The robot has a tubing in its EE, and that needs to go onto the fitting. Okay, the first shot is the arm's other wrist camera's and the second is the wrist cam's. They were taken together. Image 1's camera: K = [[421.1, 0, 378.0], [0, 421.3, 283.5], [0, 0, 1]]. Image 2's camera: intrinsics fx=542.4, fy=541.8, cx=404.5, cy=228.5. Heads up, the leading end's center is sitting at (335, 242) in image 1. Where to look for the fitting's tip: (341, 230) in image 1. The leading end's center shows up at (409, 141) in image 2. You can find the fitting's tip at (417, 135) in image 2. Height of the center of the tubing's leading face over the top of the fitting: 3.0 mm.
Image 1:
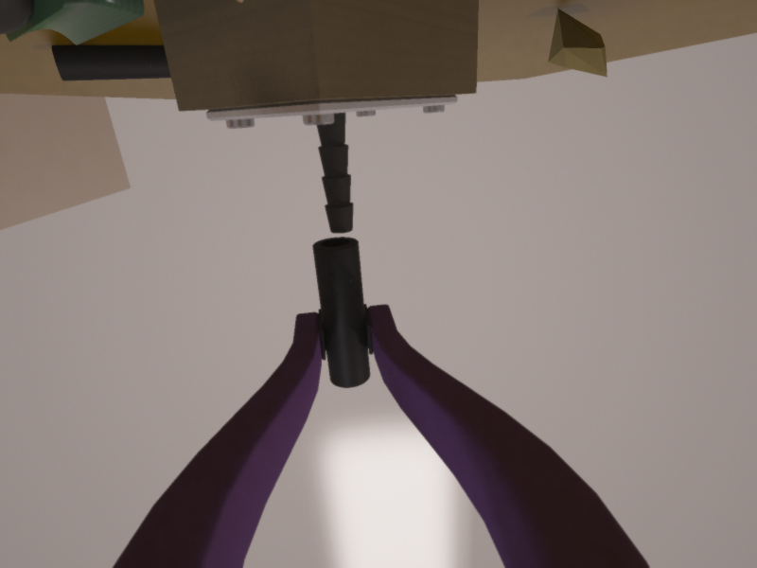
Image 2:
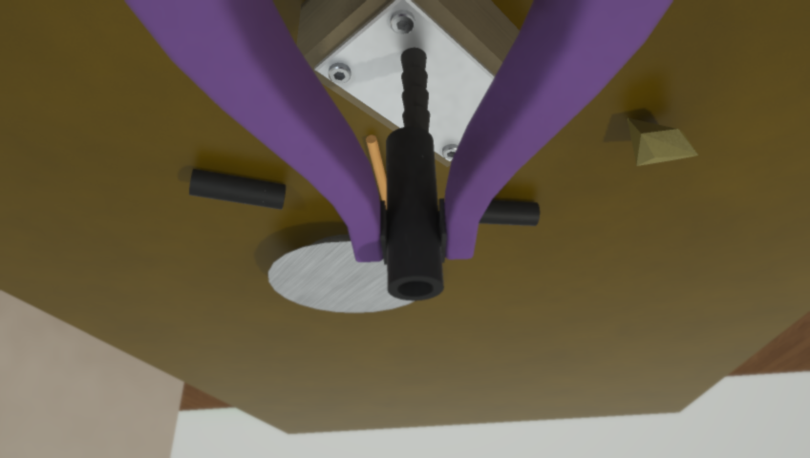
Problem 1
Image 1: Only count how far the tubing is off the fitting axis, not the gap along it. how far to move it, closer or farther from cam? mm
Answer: farther, 1.1 mm
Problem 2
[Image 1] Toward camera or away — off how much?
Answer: 1.1 mm toward the camera.
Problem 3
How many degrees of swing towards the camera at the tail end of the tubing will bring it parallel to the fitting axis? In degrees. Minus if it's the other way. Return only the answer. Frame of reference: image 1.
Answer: -1
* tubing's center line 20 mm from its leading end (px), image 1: (342, 308)
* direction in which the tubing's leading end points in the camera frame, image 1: [-0.07, -0.93, -0.36]
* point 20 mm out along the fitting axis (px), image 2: (419, 197)
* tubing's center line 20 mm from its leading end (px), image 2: (412, 203)
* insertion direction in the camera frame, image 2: [-0.02, -0.86, 0.51]
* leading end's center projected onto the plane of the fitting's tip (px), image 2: (409, 133)
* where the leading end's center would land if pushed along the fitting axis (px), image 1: (334, 232)
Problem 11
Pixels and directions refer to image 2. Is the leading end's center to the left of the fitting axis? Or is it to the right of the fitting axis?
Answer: left
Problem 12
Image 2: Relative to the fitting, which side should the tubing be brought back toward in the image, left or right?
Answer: Right
